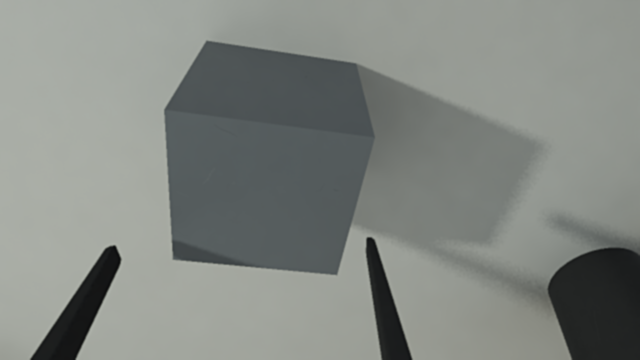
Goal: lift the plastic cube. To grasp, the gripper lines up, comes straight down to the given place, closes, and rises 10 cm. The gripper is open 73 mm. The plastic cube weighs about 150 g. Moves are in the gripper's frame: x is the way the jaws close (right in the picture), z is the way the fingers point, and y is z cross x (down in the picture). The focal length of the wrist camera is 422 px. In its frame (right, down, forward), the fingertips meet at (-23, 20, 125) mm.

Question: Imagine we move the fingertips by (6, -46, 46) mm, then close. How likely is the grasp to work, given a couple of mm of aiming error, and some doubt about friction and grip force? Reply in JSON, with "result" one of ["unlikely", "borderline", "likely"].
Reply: {"result": "unlikely"}

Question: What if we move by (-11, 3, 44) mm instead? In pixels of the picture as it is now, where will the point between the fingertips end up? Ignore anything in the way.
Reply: (229, 174)

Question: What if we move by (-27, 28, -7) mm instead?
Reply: (168, 327)

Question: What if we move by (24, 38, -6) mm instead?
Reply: (326, 340)

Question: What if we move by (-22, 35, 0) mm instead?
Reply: (190, 322)

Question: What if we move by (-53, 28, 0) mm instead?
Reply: (94, 313)

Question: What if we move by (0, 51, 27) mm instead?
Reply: (266, 288)

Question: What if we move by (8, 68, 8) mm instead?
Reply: (287, 352)
